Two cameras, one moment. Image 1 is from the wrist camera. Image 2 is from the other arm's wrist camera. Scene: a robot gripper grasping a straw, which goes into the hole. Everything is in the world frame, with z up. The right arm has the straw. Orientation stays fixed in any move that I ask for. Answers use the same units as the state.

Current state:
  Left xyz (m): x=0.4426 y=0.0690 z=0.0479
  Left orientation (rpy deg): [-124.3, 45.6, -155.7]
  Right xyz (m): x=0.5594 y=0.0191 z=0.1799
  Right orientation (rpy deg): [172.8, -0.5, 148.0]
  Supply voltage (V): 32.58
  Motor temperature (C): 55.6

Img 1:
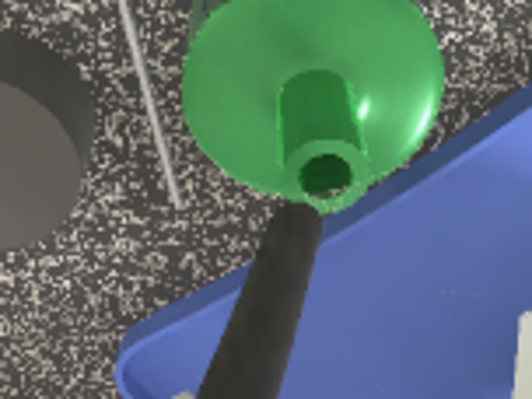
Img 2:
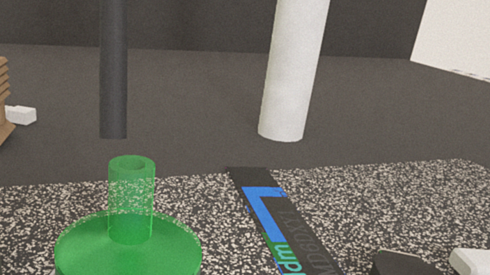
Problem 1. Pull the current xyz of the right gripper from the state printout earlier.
x=0.5594 y=0.0191 z=0.1799
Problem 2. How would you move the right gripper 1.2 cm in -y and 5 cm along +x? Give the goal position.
x=0.6094 y=0.0071 z=0.1799
